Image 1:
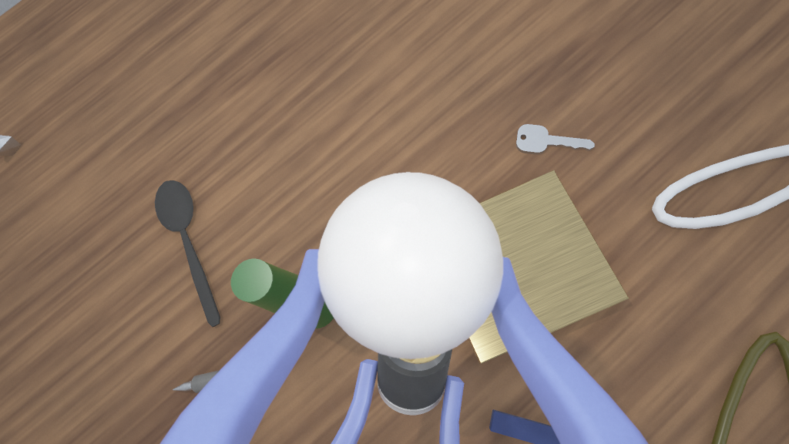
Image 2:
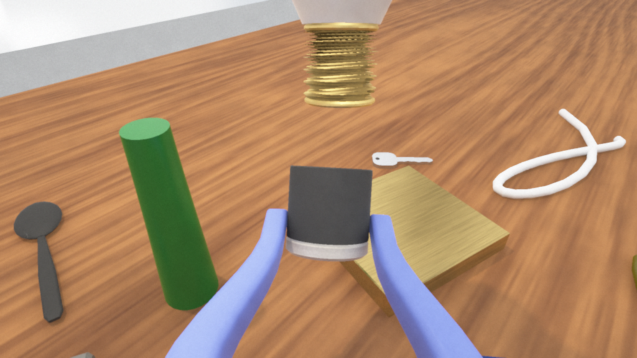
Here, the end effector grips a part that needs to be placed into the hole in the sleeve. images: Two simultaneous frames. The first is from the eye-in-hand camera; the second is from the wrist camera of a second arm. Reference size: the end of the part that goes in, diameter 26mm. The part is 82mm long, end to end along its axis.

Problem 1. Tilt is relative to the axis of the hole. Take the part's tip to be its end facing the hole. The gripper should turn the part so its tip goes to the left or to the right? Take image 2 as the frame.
So the tip goes to the left.

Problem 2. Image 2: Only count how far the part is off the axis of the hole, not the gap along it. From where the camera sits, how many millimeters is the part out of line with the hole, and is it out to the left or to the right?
1.6 mm, to the right

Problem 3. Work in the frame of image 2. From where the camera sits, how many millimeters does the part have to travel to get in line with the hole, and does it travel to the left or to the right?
1.6 mm, to the left

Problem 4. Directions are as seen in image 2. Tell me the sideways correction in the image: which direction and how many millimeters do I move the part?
Left, 1.6 mm

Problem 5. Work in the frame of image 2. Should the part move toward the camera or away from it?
away

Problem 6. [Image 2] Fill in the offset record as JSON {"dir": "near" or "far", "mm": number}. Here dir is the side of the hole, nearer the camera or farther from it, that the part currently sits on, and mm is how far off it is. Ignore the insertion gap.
{"dir": "near", "mm": 11.0}

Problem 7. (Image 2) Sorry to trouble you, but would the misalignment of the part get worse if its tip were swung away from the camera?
Yes
